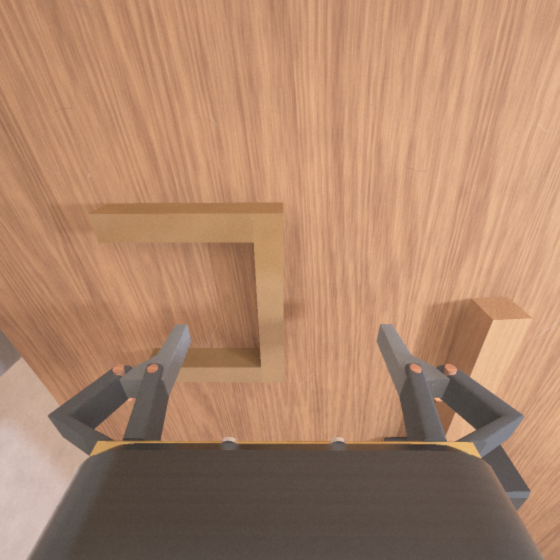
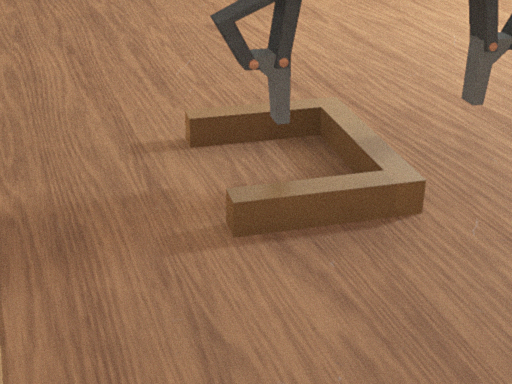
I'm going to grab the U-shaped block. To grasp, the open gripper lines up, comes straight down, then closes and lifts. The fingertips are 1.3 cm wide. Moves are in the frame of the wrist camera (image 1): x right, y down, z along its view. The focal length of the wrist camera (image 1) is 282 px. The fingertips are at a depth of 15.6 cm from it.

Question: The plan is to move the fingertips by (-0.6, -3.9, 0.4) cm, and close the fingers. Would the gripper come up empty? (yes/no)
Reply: no

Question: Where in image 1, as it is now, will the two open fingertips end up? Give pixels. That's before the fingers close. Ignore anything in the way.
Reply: (180, 264) and (364, 262)

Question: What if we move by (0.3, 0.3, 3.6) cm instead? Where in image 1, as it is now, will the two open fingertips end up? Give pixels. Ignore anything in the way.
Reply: (210, 327) and (364, 327)

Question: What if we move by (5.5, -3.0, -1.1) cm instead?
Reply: (290, 280) and (494, 279)

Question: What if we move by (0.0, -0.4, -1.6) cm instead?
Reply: (179, 331) and (389, 331)
